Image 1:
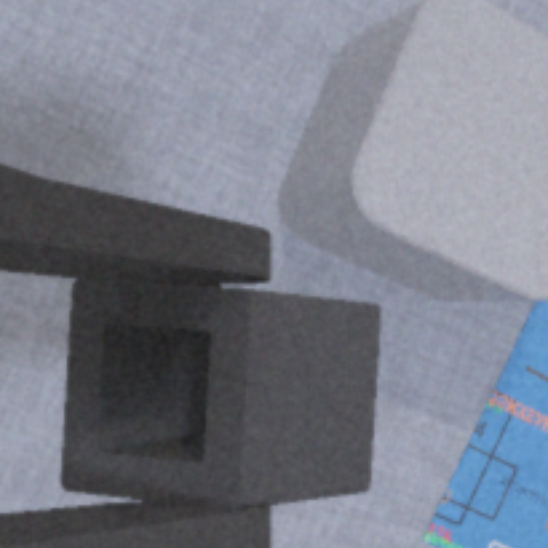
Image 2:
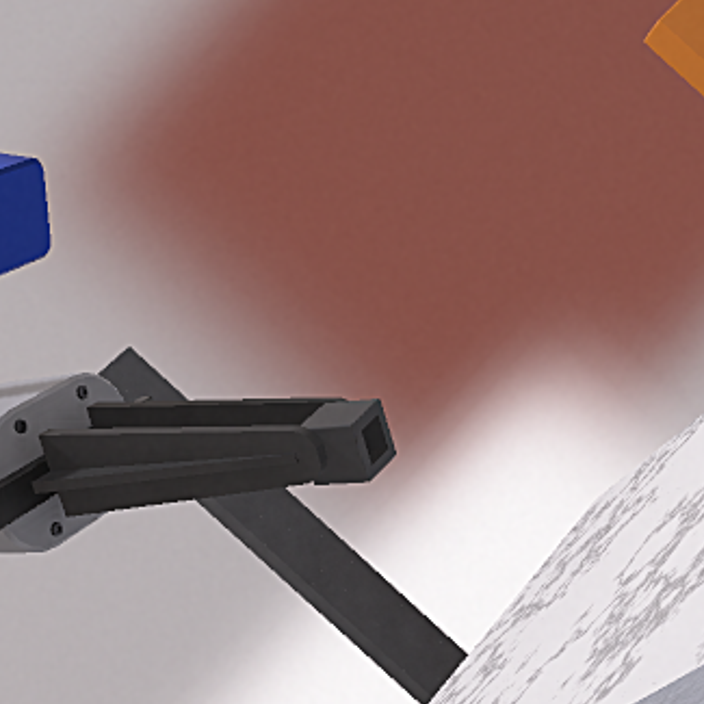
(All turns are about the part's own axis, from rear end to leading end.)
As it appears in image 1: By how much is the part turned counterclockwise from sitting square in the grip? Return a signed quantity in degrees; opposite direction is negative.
-4.1

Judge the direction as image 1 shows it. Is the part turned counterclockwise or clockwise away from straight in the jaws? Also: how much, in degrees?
4.1° clockwise

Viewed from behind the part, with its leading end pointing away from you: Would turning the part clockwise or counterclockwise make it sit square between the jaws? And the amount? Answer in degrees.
4.1° counterclockwise
